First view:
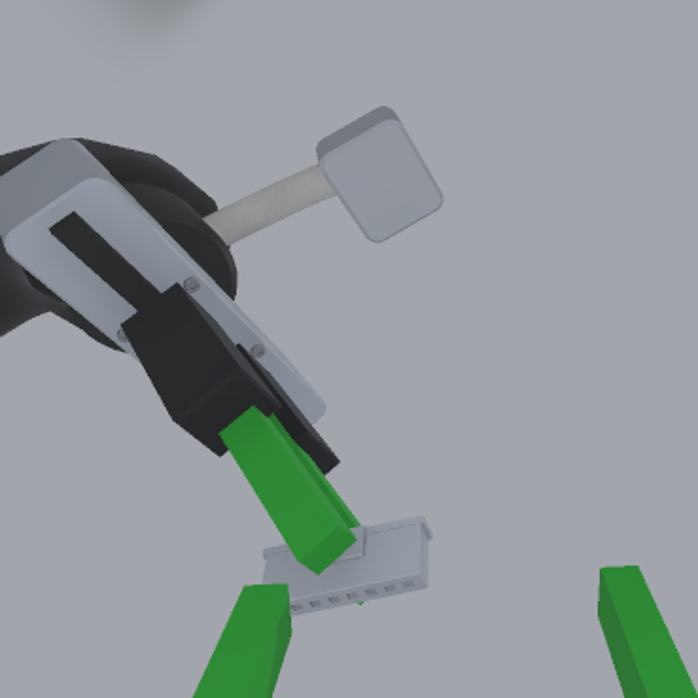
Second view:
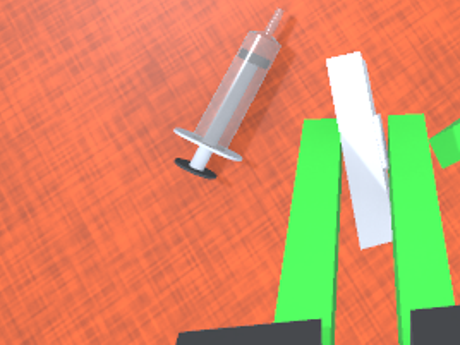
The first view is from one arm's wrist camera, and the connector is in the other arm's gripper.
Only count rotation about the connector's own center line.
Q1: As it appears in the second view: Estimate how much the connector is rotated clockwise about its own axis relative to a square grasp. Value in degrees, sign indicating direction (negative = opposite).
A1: -11
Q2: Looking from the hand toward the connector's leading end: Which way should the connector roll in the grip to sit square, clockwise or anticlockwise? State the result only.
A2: Clockwise
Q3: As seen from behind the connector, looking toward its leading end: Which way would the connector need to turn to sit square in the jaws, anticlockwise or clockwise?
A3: Clockwise
